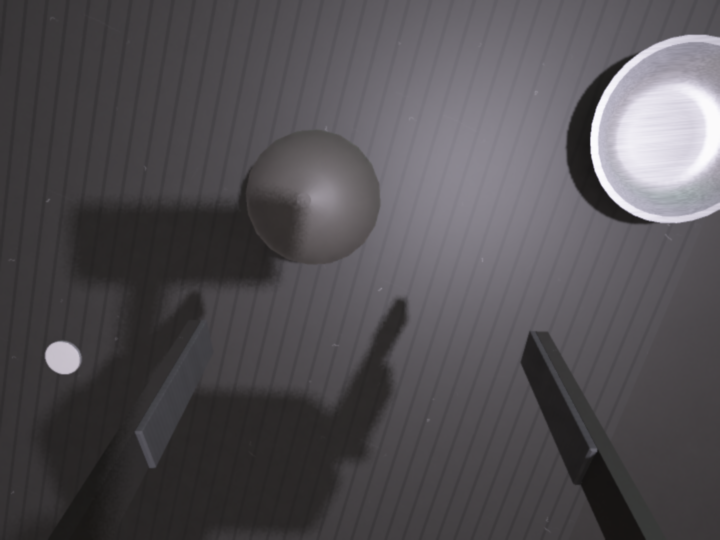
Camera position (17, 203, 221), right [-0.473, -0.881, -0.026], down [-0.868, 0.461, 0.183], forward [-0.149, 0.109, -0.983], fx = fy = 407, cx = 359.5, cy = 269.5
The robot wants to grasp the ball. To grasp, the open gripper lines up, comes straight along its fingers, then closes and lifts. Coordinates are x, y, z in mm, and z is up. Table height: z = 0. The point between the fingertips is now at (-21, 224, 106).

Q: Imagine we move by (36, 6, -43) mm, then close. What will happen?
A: The fingers miss it, and close on air.

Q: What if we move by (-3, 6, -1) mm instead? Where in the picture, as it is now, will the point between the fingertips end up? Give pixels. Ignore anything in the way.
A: (353, 356)

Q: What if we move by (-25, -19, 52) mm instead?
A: (525, 519)

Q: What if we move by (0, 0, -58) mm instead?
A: (367, 293)

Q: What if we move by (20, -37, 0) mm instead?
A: (450, 221)

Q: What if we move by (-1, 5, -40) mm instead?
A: (357, 314)

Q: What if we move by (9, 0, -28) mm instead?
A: (354, 291)

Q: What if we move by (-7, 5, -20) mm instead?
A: (362, 344)
